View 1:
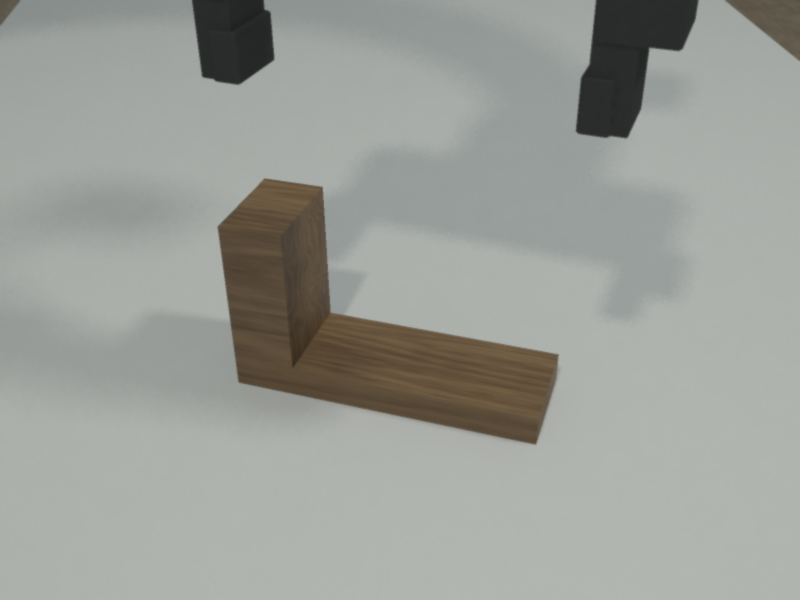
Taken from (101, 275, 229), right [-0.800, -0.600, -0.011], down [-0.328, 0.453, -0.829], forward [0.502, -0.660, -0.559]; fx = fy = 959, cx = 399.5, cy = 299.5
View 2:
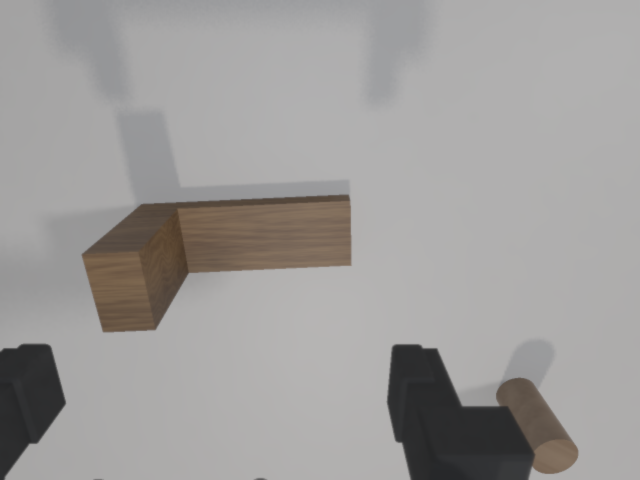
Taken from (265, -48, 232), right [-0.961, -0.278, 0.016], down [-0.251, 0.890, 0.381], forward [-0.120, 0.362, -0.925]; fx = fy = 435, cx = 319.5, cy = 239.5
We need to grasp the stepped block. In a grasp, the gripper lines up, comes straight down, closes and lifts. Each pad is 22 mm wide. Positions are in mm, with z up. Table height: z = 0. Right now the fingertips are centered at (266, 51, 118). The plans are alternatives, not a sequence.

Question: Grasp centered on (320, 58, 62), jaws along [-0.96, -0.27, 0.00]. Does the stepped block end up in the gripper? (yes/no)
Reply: yes

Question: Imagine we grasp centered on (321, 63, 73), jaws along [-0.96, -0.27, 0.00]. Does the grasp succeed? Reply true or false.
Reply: false

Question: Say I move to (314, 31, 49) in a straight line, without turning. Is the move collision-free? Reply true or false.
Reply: true

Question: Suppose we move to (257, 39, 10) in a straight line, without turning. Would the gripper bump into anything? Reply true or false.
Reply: true

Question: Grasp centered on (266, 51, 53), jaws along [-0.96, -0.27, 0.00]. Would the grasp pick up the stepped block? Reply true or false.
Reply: false

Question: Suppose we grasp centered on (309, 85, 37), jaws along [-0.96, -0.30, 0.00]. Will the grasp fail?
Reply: No.

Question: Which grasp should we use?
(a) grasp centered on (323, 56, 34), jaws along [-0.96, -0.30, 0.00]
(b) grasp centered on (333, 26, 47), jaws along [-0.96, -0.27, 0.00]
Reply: (a)

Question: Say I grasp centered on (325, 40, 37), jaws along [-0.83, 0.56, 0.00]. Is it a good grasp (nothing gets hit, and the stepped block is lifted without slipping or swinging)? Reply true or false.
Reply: false

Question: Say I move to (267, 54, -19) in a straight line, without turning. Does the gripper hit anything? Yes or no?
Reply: Yes

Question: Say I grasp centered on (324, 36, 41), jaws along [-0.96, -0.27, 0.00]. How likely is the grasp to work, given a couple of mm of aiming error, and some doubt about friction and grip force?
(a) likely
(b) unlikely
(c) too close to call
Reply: c
